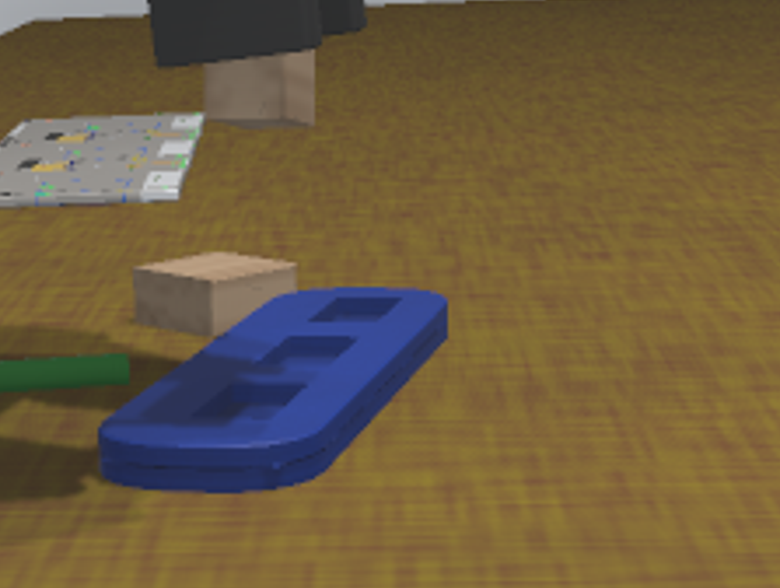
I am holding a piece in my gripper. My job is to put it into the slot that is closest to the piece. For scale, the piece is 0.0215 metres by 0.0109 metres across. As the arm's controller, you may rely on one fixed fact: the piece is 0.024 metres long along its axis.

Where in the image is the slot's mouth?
(250, 400)
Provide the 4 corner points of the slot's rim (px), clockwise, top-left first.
(188, 417), (231, 382), (309, 384), (270, 419)
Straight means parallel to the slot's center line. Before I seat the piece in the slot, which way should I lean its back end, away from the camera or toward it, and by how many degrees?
Toward the camera, by 10 degrees.
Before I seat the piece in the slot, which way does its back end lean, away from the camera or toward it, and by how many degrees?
Away from the camera, by 10 degrees.
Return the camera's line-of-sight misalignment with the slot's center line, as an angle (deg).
77°
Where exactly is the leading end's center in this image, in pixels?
(261, 124)
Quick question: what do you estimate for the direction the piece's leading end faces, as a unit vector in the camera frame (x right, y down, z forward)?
[0.00, 0.99, 0.12]
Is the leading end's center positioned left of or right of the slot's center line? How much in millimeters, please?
right, 3 mm
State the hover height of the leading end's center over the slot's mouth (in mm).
41 mm
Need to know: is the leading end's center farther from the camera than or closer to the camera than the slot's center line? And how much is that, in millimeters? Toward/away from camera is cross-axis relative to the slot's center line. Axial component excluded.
Unclear from this view: probably between 7 mm closer and 3 mm farther. I'd look again from closer, or from another side.
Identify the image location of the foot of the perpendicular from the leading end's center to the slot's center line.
(240, 122)
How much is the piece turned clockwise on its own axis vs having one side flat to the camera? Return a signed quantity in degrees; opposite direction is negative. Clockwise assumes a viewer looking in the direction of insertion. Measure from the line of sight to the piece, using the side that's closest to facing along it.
14
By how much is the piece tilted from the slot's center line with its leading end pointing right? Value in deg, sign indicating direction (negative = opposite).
-3
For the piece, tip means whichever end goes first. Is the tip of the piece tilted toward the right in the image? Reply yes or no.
no
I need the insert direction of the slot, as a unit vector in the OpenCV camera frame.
[0.05, 0.96, 0.28]
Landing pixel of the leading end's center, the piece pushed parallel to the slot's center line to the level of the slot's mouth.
(270, 404)
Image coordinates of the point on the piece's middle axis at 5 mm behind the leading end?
(261, 88)
